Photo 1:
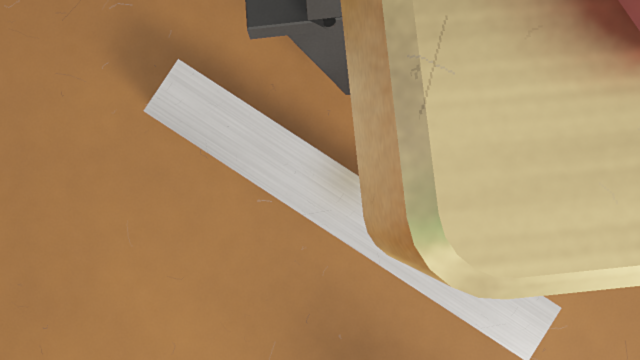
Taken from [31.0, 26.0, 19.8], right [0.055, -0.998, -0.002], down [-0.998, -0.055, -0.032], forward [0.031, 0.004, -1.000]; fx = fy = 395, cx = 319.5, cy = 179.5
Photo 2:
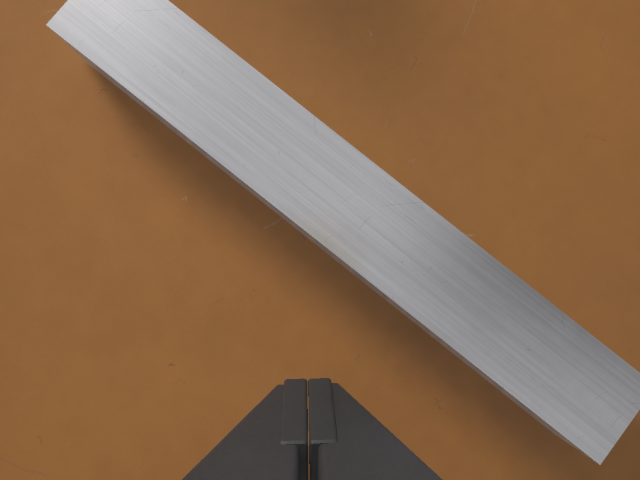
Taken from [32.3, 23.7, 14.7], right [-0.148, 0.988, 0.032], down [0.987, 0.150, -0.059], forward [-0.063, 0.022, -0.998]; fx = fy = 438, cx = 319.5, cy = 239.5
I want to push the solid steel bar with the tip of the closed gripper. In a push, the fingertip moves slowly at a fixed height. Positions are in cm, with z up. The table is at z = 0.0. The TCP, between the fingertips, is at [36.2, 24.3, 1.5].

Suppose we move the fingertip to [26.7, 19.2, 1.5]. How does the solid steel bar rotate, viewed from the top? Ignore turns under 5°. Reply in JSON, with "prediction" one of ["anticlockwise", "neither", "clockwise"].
{"prediction": "clockwise"}
